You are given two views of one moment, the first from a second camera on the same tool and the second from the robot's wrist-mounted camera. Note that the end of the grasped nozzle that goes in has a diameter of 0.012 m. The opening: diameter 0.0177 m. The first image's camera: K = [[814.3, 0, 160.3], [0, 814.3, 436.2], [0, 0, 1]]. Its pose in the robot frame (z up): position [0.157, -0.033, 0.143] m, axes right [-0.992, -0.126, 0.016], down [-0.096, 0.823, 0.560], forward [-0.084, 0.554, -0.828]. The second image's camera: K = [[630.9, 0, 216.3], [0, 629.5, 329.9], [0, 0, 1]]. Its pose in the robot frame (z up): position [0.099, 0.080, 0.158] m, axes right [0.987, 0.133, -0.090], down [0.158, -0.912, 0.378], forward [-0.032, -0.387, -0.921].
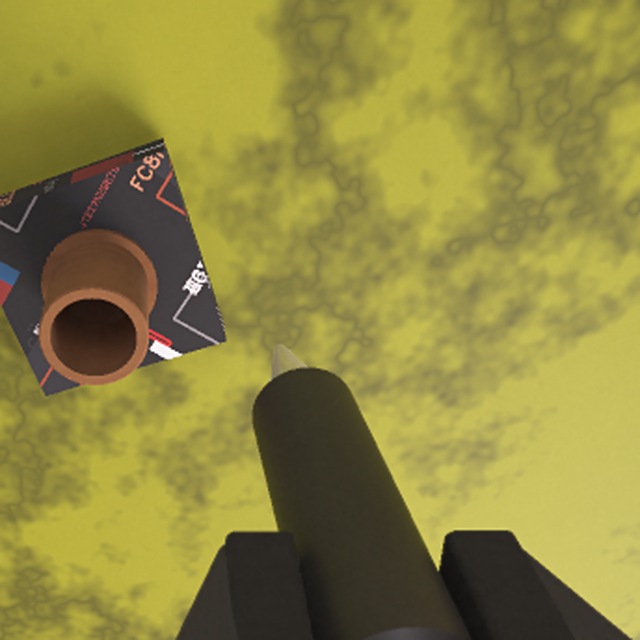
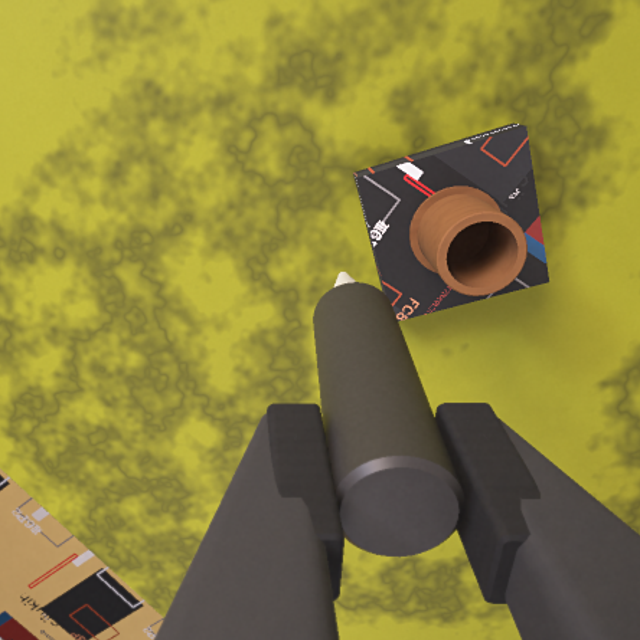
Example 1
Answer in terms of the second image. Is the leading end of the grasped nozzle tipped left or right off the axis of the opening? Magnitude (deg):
0°
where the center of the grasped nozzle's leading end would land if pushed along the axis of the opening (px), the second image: (338, 262)
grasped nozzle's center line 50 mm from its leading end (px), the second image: (366, 378)
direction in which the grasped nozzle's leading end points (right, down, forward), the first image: [-0.02, -0.50, 0.86]
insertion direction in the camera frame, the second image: [0.09, -0.38, 0.92]
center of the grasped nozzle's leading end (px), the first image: (280, 350)
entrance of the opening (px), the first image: (93, 338)
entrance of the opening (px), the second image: (482, 255)
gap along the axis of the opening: 11.8 mm
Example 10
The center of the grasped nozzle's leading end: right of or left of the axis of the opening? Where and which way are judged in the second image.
left
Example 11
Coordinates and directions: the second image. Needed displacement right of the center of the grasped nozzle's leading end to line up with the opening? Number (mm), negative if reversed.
36.2
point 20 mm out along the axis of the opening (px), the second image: (508, 278)
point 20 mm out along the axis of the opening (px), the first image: (87, 388)
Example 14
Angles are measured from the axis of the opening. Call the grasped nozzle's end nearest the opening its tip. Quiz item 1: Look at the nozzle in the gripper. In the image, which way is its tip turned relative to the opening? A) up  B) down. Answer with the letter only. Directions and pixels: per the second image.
A
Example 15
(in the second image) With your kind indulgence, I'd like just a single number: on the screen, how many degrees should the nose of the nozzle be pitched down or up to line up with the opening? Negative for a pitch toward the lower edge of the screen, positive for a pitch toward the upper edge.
-4°
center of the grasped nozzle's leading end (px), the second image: (343, 276)
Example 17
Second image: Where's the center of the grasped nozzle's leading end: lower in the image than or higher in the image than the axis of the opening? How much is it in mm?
lower, 3.0 mm
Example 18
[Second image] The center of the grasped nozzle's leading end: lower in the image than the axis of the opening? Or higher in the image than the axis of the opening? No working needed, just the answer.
lower
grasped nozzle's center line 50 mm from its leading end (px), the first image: (334, 501)
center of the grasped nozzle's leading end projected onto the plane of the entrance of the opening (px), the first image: (272, 322)
